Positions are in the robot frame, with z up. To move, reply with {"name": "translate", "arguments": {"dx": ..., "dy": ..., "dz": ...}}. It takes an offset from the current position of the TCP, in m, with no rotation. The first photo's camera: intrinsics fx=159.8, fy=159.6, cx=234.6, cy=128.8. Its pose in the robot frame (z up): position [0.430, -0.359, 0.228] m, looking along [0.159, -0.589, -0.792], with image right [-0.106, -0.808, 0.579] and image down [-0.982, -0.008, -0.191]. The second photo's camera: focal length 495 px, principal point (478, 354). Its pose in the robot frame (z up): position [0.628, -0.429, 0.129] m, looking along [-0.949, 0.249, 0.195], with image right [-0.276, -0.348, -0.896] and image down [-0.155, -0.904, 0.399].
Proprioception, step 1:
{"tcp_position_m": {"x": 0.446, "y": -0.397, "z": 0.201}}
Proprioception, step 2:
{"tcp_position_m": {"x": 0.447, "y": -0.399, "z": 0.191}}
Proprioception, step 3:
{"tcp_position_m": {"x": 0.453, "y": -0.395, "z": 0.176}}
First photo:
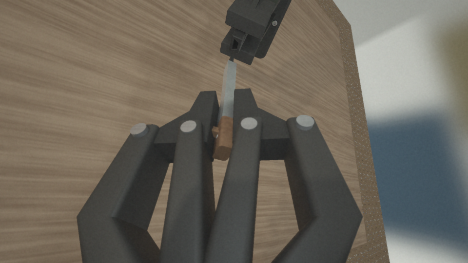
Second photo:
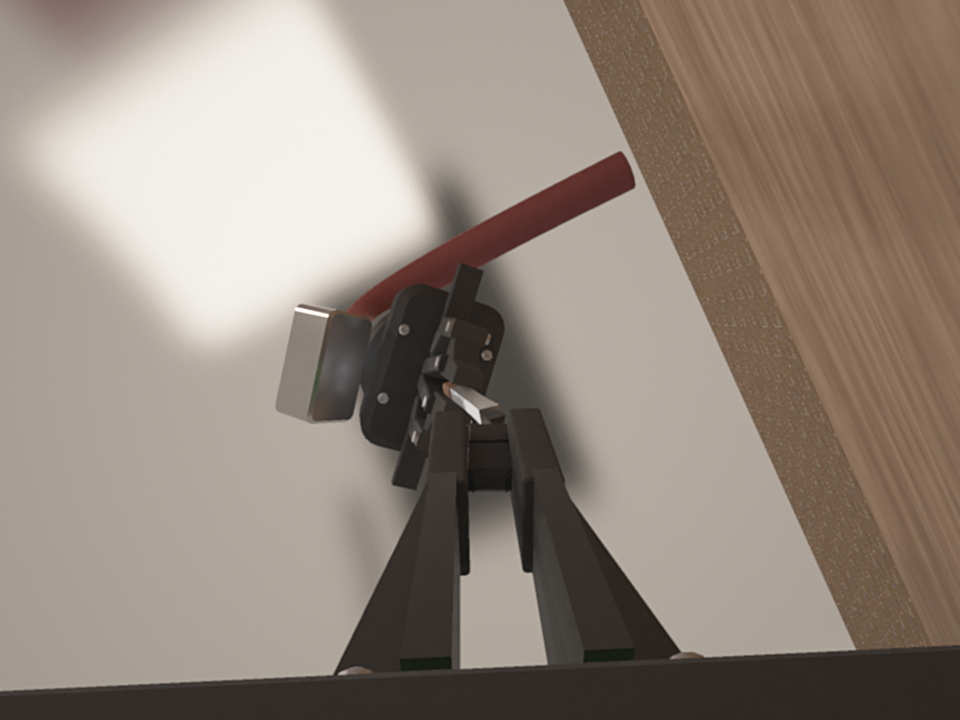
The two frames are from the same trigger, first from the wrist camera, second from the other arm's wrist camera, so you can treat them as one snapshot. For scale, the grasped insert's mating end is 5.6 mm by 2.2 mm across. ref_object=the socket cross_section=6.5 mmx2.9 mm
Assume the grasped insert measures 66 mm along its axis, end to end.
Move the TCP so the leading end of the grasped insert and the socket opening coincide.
{"name": "translate", "arguments": {"dx": 0.010, "dy": -0.003, "dz": 0.002}}
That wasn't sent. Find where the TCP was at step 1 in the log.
{"x": 0.446, "y": -0.397, "z": 0.201}
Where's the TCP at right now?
{"x": 0.453, "y": -0.395, "z": 0.176}
